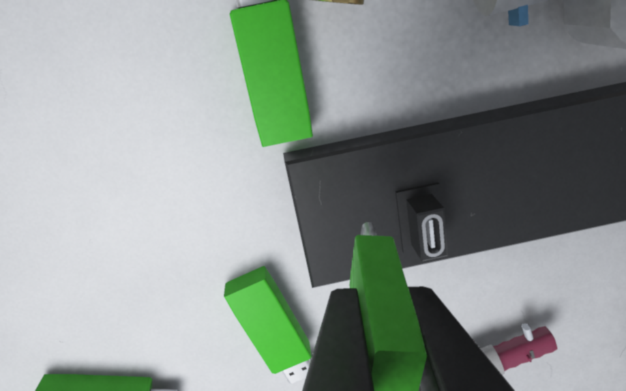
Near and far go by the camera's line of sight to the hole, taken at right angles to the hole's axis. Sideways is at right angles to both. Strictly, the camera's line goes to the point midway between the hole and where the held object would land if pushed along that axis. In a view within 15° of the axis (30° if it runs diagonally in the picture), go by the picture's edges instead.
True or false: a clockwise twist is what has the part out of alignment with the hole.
True

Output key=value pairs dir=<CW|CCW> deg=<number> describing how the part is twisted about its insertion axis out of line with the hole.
dir=CW deg=14

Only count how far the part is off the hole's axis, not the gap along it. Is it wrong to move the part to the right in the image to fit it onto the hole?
No

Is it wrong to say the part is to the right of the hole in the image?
Yes

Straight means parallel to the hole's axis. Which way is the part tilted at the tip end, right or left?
Right

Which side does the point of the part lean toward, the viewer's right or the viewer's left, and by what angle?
The viewer's right, 7°

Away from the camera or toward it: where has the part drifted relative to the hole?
Toward it

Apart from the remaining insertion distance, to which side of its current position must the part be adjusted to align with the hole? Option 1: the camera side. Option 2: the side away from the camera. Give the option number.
2

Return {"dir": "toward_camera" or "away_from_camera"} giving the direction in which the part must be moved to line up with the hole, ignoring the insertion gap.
{"dir": "away_from_camera"}

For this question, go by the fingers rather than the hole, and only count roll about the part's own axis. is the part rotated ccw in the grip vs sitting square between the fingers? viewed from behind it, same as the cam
no
